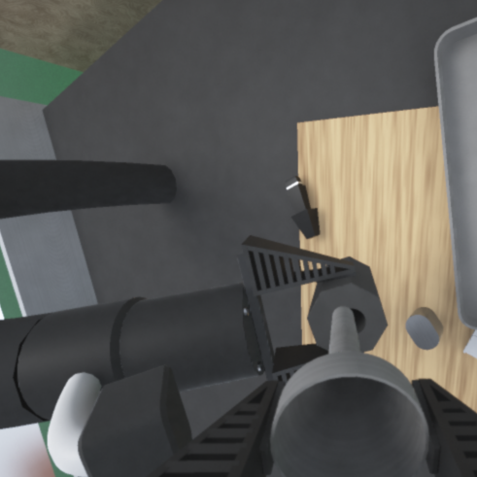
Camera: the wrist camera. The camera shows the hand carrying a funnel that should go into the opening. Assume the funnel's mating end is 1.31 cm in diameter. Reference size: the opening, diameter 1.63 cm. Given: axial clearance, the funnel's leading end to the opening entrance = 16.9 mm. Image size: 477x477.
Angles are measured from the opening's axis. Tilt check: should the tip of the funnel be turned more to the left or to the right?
right
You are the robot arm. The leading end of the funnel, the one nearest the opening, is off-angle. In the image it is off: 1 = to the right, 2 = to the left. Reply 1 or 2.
2
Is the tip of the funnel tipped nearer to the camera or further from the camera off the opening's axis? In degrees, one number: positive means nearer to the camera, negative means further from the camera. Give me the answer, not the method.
0
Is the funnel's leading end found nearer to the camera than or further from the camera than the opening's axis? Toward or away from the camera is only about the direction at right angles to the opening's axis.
Nearer
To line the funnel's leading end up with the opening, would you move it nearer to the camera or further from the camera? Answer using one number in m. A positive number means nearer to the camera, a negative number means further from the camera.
-0.0112
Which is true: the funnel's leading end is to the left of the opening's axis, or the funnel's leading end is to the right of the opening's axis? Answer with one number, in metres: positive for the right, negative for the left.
-0.0043
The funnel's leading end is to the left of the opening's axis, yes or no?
Yes
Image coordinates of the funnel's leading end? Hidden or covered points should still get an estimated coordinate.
[342, 316]
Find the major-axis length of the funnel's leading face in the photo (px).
21
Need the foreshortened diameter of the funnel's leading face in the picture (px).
19
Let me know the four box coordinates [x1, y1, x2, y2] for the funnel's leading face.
[332, 306, 353, 325]
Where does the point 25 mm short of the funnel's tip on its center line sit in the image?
[344, 340]
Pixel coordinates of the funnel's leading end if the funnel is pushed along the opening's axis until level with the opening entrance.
[343, 303]
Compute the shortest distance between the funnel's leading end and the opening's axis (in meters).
0.0120
